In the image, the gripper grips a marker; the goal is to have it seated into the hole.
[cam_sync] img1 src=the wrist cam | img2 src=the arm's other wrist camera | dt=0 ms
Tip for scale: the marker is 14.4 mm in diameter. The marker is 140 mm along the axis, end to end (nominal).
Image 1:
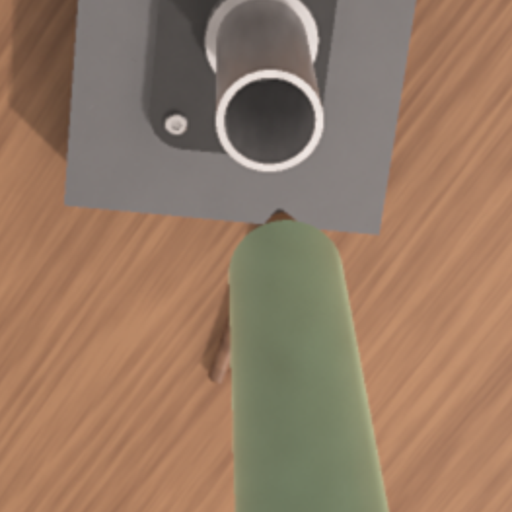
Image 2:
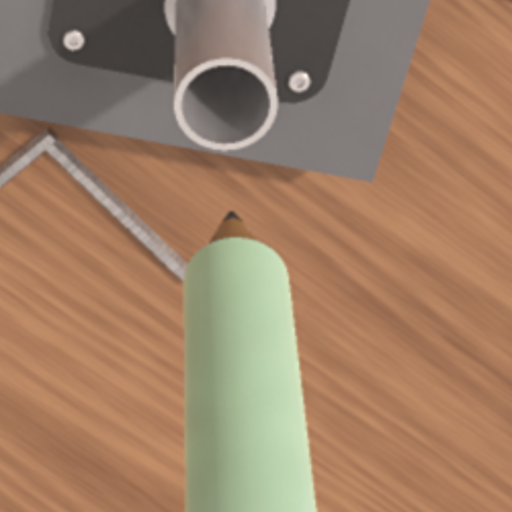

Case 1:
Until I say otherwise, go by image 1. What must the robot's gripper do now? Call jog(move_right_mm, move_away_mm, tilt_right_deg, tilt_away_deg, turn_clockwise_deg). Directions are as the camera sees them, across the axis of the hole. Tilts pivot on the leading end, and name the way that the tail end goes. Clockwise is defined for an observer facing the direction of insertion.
jog(0.0, 0.0, 0, 0, 0)
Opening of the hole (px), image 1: (269, 121)
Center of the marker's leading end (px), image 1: (279, 213)
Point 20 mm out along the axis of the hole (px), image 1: (274, 166)
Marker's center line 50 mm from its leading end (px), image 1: (298, 397)
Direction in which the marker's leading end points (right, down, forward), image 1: [-0.03, -0.38, 0.92]
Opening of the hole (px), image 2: (225, 105)
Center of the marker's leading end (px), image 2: (231, 215)
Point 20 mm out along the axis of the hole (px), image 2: (228, 159)
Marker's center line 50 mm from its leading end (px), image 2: (244, 417)
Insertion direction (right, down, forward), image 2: [0.14, -0.46, 0.87]
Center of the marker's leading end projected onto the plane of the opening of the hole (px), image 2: (225, 104)
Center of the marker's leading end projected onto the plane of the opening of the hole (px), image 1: (270, 121)
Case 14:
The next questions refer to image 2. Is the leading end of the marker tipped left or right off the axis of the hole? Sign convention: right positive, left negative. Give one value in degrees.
0
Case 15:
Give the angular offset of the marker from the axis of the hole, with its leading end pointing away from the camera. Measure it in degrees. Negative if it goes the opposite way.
0
